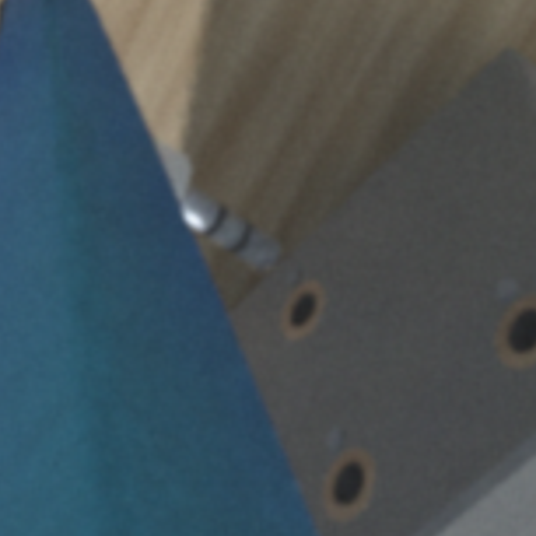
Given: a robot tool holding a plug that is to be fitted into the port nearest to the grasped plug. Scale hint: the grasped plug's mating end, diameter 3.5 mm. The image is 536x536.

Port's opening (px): (303, 310)
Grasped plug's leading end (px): (272, 257)
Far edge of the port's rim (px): (294, 304)
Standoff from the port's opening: 7 mm
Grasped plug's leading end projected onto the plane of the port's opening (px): (322, 289)
